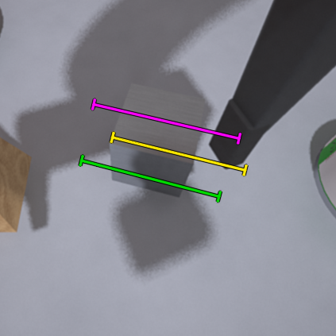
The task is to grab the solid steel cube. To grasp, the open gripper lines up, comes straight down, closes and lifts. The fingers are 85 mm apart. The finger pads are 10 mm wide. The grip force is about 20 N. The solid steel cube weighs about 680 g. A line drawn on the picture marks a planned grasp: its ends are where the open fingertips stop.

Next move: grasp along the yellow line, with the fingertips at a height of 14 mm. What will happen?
It's held firmly, and lifts cleanly.
